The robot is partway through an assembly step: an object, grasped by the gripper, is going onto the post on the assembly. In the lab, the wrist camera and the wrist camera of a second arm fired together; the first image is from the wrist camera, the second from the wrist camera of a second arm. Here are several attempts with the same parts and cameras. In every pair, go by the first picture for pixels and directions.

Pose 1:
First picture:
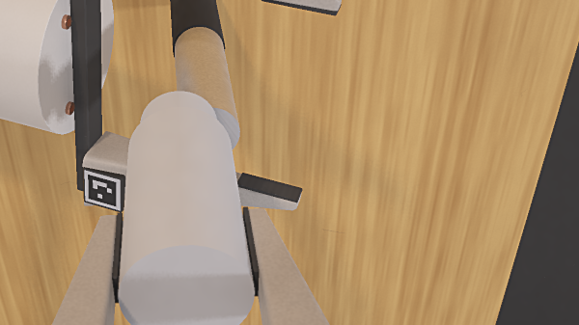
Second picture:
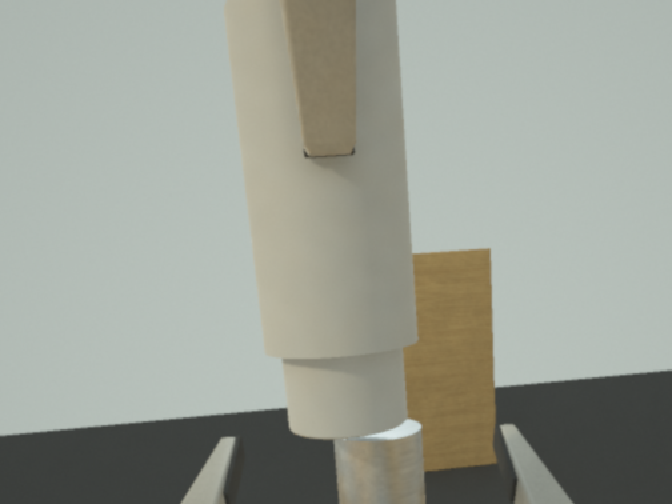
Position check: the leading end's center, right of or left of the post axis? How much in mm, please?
9.3 mm left

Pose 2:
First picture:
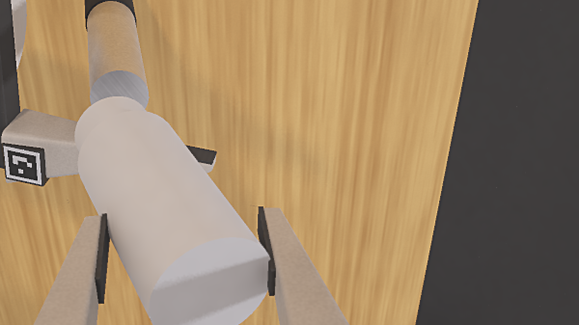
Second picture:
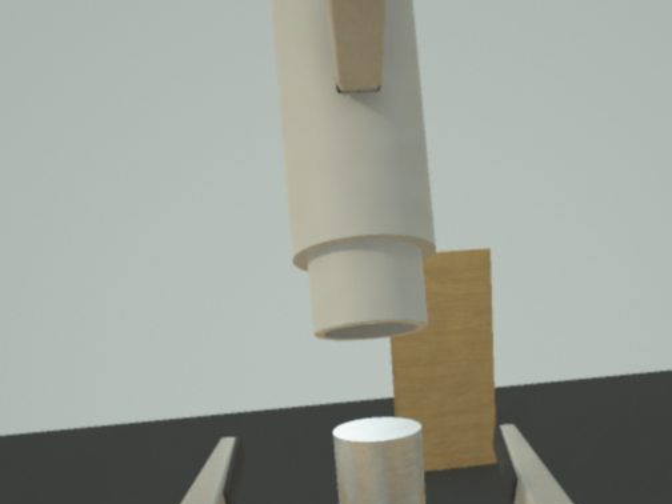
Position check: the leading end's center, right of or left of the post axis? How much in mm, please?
3.2 mm left

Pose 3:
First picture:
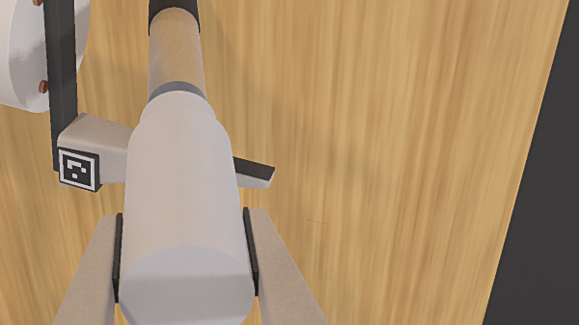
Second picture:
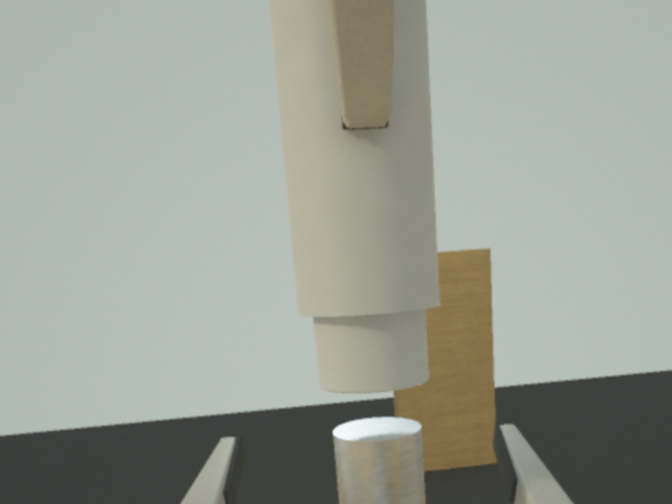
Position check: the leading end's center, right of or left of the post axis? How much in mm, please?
0.0 mm

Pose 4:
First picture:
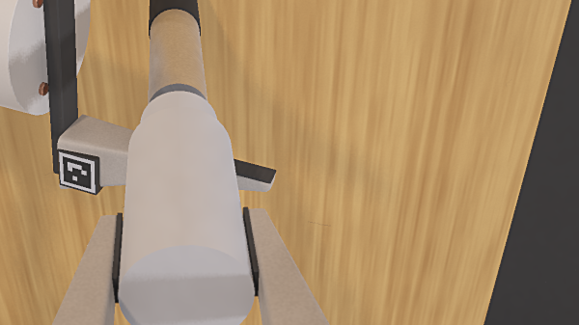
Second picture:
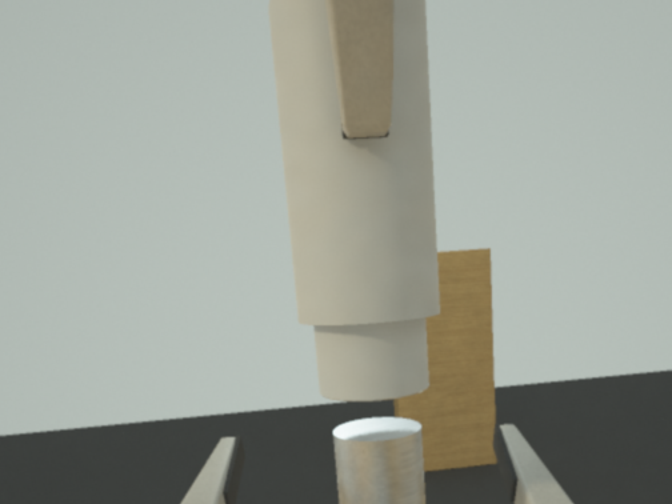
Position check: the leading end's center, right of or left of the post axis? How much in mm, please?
0.0 mm

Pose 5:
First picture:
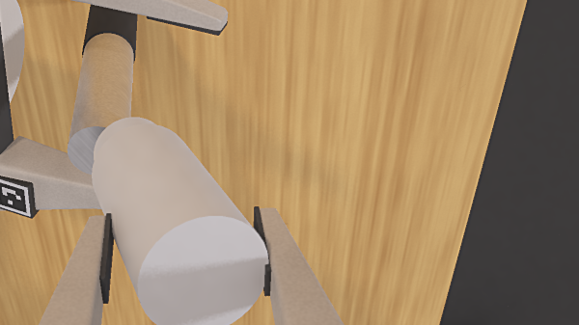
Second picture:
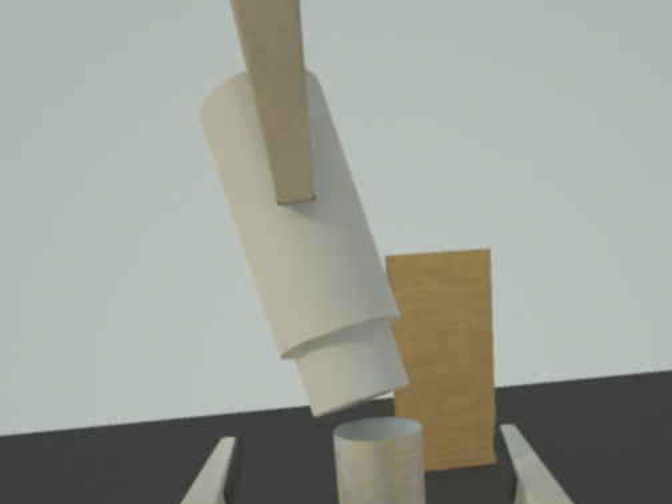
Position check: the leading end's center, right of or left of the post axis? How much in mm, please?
10.3 mm right

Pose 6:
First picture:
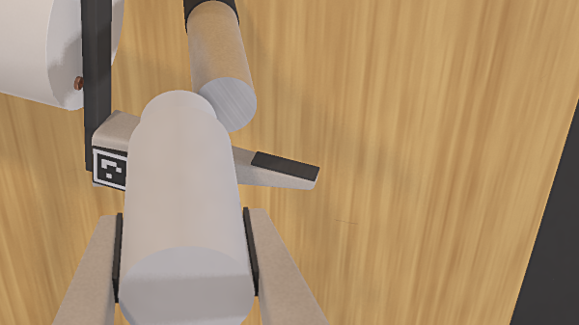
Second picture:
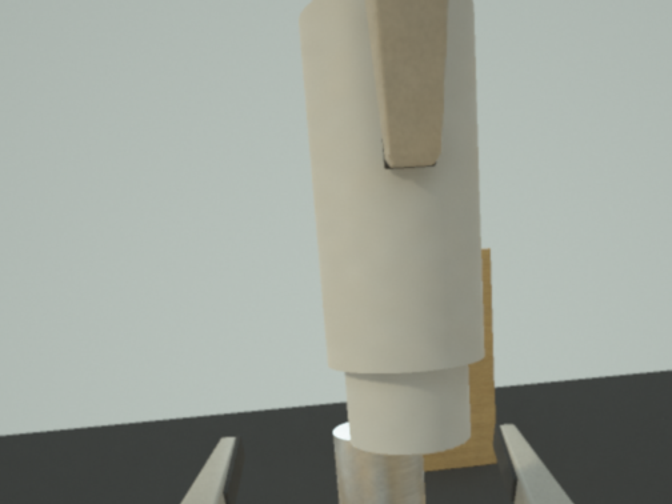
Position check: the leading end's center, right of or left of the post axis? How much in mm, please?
14.6 mm left
